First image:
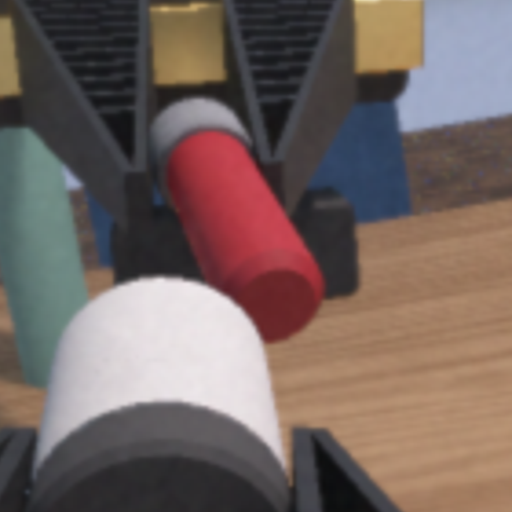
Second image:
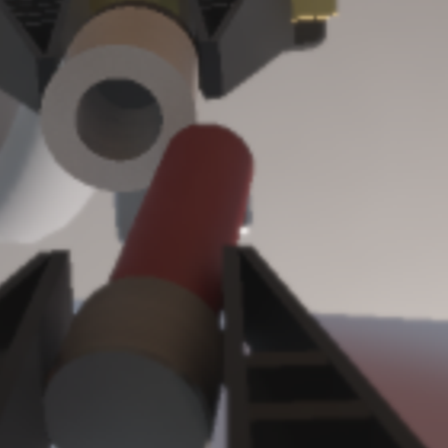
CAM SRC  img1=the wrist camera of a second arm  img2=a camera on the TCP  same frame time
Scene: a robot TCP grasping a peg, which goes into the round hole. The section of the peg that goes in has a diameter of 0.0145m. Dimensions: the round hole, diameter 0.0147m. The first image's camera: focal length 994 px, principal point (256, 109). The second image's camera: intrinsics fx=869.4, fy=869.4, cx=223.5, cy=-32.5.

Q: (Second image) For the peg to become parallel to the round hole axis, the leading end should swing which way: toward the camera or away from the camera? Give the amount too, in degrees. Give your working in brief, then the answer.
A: Leading end at (210, 158)
50 mm back along its center line: (134, 392)
If it were straight, that would be at (209, 360)
The difference has a component of 45.5 px away from the camera
At about 8.6 px/mm, that's 45.5 / 8.6 = 5.3 mm
Its back end leans asin(5.3 / 50) = 6° that way, so its leading end points toward the camera
Answer: Away, 6°
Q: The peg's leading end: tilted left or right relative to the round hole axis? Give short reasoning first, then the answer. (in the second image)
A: Leading end at (210, 158)
50 mm back along its center line: (134, 392)
If it were straight, that would be at (209, 360)
The difference has a component of 68.8 px left
At about 9.67 px/mm, that's 68.8 / 9.67 = 7.1 mm
Its back end leans asin(7.1 / 50) = 8° that way, so its leading end points right
Answer: Right
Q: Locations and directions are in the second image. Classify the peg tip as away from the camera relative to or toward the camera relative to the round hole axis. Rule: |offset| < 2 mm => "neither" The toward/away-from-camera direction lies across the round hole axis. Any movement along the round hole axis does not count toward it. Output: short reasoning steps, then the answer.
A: Leading end at (210, 158), round hole at (118, 119)
Gap along the axis ≈ 8.1 mm
Pushed straight in, it lands at (210, 139)
Its miss has a component of 6.5 px away from the camera
Scale that way ≈ 5.63 px/mm
Offset = 6.5 / 5.63 = 1.2 mm
Answer: neither
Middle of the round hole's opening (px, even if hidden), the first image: (160, 375)
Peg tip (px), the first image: (275, 305)
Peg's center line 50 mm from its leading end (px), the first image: (198, 154)
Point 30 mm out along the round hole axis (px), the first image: (159, 266)
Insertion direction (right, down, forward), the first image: [0.09, 0.29, -0.95]
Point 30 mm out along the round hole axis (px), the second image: (94, 203)
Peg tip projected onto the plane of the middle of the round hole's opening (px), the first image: (282, 336)
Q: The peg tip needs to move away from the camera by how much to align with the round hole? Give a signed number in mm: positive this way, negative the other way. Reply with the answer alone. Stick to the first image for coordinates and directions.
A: +3.2
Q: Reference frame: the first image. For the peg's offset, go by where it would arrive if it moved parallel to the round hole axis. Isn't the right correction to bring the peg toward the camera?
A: No
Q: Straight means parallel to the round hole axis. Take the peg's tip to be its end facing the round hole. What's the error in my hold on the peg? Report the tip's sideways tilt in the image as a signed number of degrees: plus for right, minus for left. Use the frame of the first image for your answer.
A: 9°
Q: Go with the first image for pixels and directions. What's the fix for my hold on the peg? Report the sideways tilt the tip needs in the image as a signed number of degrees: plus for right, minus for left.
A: -9°
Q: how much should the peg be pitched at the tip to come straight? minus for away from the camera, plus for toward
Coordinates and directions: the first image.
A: +5°
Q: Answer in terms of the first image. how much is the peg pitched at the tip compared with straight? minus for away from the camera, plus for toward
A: -5°
